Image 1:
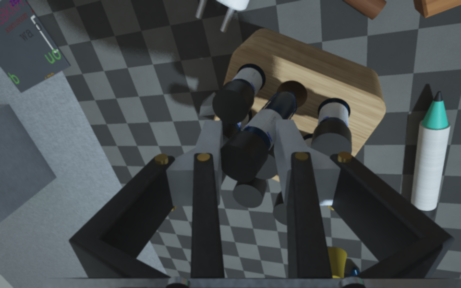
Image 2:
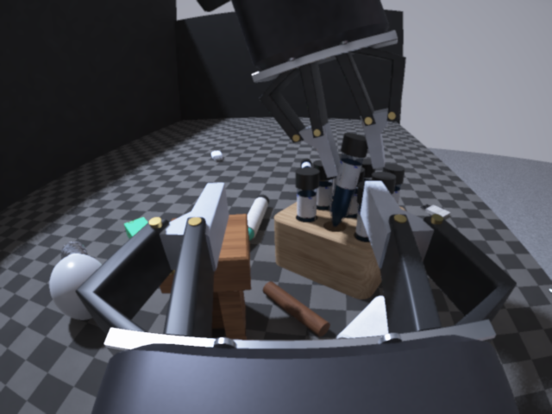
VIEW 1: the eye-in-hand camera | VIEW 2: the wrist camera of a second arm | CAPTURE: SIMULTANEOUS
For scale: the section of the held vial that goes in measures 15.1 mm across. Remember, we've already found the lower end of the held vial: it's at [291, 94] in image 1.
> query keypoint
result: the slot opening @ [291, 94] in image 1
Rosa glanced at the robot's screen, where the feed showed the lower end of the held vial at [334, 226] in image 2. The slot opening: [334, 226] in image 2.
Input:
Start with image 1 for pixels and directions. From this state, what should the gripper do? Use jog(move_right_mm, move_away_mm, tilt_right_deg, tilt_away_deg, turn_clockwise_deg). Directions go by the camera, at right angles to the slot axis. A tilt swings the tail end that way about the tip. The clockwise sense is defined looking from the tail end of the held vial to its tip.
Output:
jog(0.1, 0.5, 9, -4, 0)
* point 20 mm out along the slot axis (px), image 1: [285, 110]
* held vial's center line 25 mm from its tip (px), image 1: [276, 114]
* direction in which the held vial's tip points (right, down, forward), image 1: [0.47, -0.53, 0.71]
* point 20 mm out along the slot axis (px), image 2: [336, 202]
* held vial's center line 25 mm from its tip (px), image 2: [342, 196]
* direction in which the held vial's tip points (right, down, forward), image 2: [-0.14, 0.88, 0.45]
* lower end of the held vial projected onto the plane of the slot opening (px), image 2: [334, 226]
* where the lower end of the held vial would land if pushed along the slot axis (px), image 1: [291, 94]
